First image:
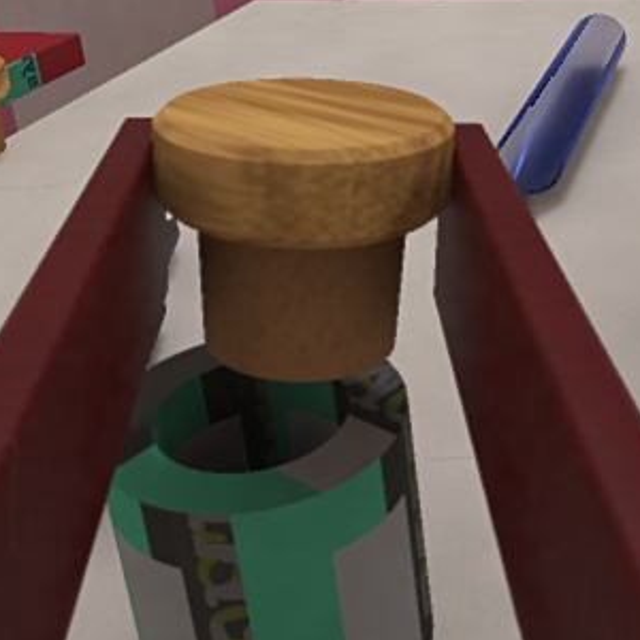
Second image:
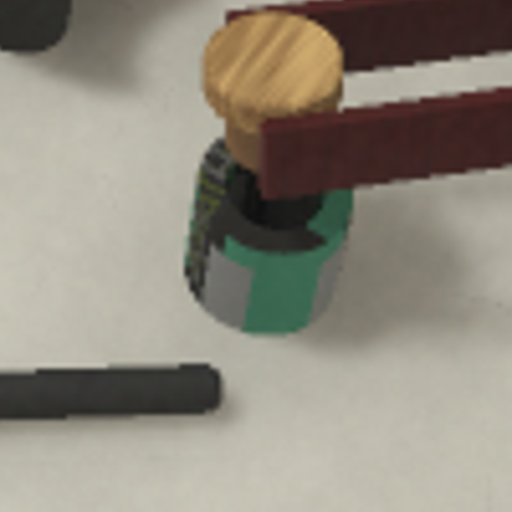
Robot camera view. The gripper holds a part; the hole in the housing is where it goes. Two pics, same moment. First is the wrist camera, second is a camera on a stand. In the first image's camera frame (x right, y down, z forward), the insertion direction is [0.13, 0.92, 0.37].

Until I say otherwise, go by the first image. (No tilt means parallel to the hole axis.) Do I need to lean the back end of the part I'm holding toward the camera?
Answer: Yes.
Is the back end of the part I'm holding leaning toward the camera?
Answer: No.
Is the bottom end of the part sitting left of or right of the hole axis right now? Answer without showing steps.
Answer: Right
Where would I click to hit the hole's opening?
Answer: (250, 411)
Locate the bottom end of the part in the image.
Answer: (299, 336)
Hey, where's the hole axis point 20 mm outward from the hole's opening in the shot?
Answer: (220, 234)
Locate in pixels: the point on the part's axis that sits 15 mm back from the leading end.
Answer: (302, 193)
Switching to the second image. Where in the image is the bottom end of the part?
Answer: (272, 140)
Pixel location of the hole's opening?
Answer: (275, 188)
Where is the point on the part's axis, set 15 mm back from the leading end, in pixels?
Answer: (272, 87)
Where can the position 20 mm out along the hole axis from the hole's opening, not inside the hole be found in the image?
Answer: (286, 127)
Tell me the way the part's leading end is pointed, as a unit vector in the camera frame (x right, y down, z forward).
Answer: [0.06, 0.83, 0.56]
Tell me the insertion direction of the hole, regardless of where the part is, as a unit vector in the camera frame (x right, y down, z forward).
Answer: [-0.03, 0.74, 0.67]
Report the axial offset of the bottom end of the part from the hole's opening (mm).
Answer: 7.9
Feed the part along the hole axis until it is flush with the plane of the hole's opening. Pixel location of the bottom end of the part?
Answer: (268, 163)
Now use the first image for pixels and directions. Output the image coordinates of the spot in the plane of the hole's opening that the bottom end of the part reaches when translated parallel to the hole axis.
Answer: (309, 403)
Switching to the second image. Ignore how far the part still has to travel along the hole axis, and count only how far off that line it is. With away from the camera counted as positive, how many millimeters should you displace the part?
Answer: -5.6 mm
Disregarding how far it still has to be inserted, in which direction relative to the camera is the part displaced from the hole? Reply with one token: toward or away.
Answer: away
